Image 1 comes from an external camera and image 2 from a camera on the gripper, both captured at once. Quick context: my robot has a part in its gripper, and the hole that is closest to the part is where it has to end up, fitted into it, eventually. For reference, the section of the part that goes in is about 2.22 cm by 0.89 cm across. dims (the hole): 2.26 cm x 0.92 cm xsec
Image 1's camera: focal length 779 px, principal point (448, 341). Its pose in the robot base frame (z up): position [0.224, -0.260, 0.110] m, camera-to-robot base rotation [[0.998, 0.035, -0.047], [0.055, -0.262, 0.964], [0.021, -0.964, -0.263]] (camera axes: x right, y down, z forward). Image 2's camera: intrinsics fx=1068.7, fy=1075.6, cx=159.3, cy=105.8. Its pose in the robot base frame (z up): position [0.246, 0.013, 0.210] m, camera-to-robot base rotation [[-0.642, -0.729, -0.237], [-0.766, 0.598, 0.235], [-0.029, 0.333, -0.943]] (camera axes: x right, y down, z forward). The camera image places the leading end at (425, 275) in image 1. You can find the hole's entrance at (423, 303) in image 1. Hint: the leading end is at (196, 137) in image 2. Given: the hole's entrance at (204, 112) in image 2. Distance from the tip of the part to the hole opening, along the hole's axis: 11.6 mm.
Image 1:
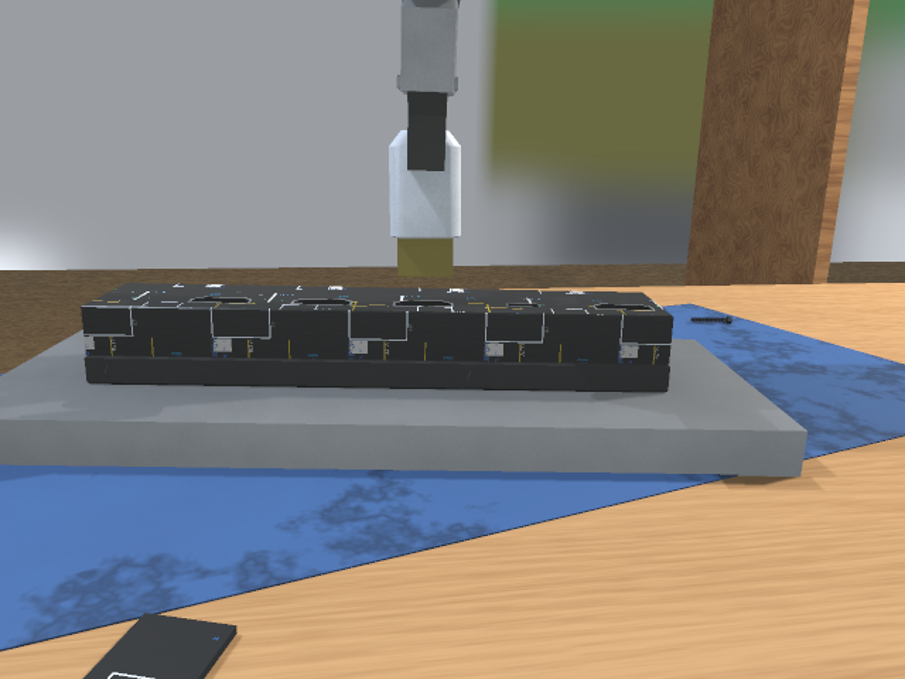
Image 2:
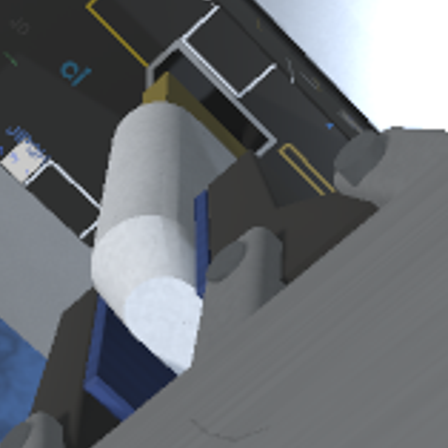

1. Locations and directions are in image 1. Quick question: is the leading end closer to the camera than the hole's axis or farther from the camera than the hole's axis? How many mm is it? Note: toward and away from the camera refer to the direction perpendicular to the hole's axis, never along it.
Farther, 1 mm
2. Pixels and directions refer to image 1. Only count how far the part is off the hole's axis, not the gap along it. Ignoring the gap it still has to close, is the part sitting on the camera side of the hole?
No
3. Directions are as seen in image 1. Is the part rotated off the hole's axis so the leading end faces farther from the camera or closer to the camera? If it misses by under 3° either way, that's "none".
none
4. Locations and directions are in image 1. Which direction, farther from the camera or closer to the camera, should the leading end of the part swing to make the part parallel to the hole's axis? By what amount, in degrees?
Farther, 1°
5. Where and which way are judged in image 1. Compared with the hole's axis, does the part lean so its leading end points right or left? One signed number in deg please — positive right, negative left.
+1
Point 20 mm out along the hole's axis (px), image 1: (423, 254)
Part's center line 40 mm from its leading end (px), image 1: (425, 174)
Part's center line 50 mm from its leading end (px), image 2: (196, 309)
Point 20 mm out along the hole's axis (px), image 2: (205, 158)
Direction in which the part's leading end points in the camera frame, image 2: [0.03, -0.36, 0.93]
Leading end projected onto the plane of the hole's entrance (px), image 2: (196, 112)
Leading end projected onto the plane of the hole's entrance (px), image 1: (425, 303)
